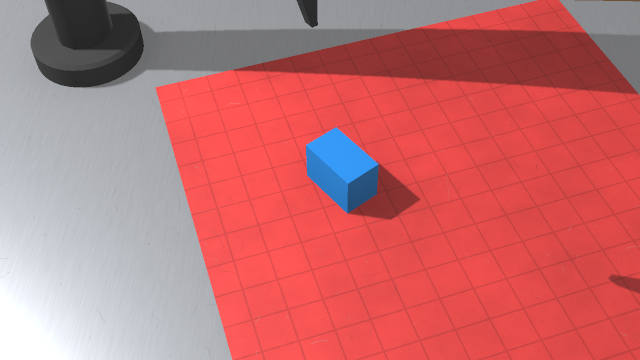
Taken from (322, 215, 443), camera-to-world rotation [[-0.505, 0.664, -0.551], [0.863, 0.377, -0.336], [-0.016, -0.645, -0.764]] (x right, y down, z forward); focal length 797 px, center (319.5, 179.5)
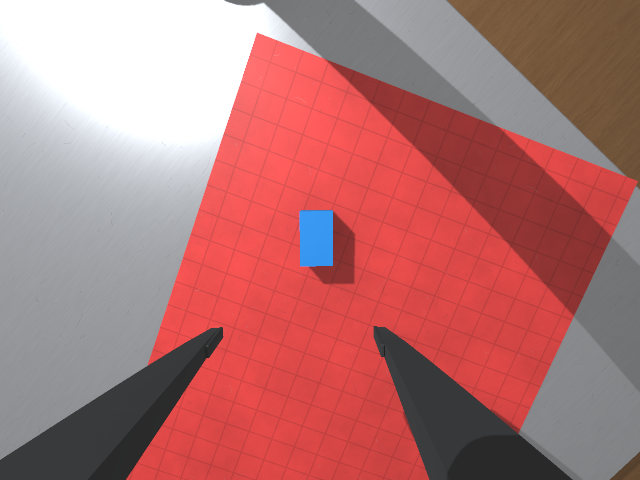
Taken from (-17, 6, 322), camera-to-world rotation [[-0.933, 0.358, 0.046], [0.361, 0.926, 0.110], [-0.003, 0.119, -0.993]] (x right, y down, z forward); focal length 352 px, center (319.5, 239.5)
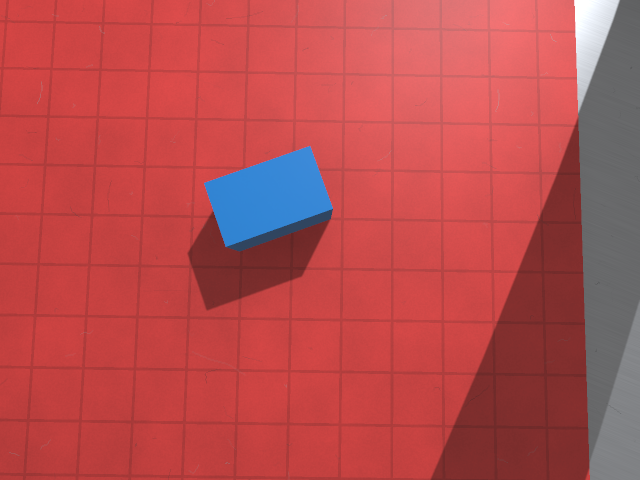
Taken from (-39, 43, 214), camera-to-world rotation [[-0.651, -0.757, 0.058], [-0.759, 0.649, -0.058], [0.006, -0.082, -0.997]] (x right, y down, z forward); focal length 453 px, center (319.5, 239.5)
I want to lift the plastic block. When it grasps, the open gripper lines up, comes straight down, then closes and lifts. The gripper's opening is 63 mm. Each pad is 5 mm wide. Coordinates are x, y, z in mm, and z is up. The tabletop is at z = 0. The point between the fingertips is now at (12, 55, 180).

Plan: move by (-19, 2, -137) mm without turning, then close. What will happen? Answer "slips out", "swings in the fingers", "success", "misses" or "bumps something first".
misses

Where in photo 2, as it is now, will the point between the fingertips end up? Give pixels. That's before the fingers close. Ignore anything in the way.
(331, 261)

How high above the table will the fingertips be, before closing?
43 mm
